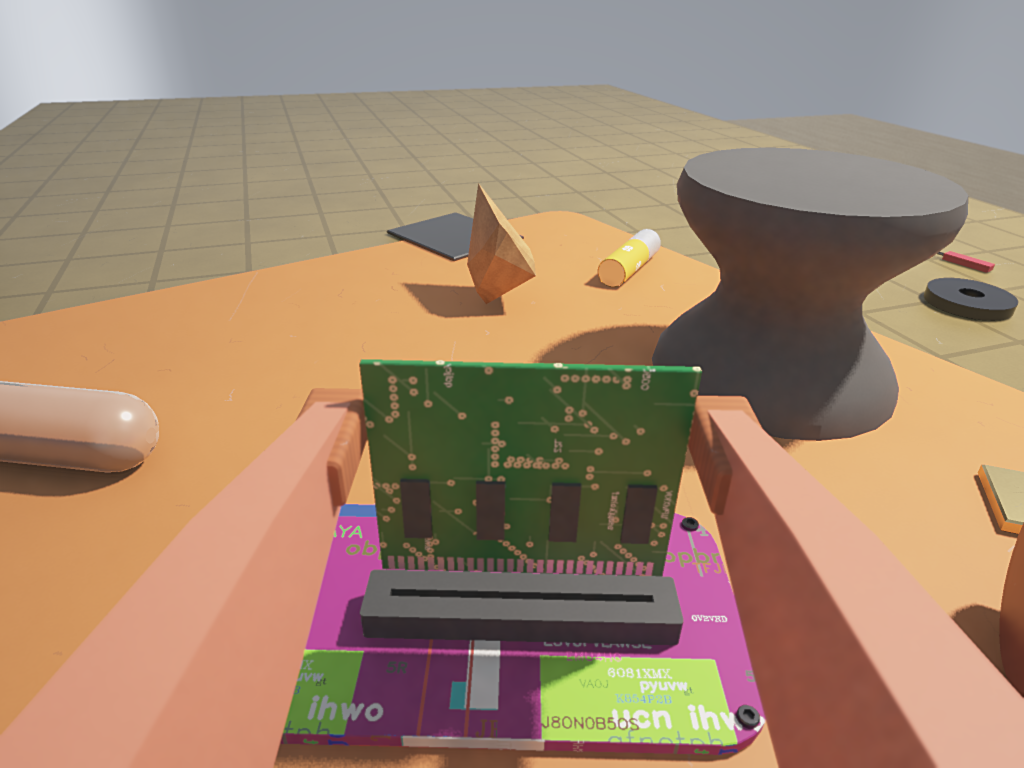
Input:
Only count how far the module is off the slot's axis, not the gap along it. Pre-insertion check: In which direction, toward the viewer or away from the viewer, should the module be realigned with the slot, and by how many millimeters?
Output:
Away from the viewer, 3.7 mm

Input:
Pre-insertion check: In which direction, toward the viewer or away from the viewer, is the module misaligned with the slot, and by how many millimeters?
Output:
Toward the viewer, 3.7 mm
